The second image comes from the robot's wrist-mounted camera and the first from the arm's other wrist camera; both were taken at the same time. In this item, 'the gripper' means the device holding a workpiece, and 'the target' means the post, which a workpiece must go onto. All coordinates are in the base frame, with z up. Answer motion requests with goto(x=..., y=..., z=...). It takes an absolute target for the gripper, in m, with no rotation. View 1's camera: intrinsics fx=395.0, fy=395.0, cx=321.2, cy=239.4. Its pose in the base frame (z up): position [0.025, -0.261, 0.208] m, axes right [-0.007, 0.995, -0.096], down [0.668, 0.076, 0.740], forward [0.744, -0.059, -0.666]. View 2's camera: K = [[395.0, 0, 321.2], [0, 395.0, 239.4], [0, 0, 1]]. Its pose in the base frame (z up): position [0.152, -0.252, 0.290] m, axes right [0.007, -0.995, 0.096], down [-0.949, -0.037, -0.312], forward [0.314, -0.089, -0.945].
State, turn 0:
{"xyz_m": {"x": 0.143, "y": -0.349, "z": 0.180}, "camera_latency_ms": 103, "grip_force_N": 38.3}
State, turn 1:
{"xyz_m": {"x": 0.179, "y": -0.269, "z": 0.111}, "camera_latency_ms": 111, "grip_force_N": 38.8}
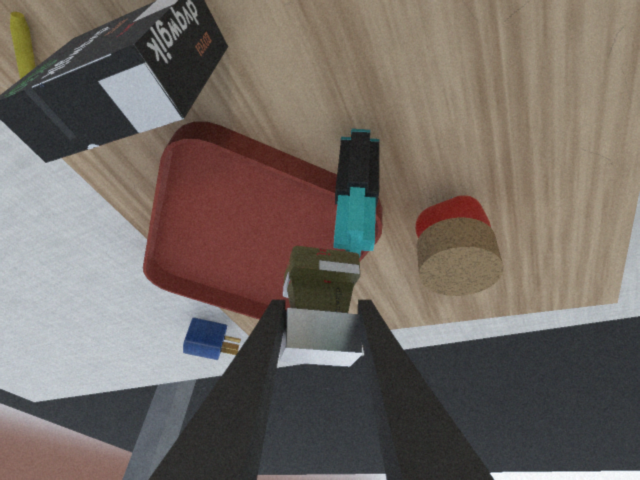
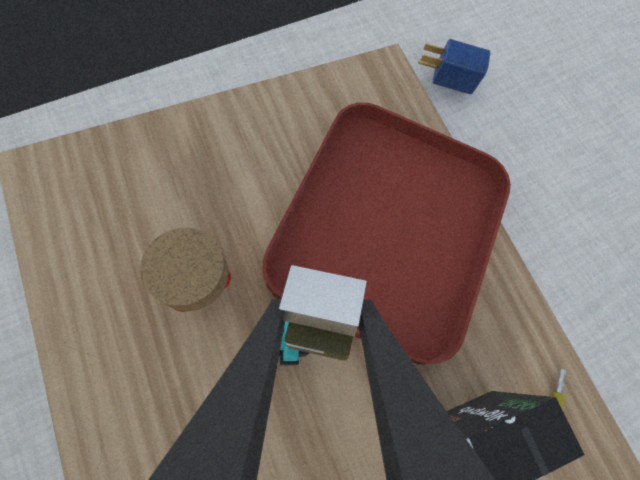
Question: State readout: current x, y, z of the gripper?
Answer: {"x": 0.179, "y": -0.269, "z": 0.111}

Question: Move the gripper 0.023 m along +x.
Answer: goto(x=0.202, y=-0.269, z=0.111)
